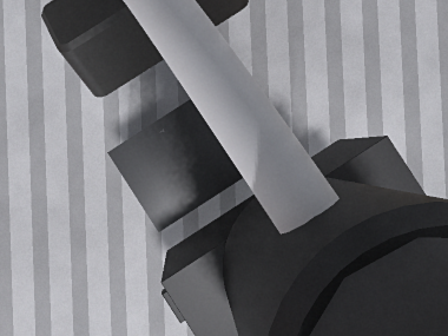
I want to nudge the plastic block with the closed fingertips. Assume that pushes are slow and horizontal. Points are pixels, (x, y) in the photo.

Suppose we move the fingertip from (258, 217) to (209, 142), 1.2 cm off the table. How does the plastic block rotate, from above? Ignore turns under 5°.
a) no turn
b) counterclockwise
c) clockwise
b
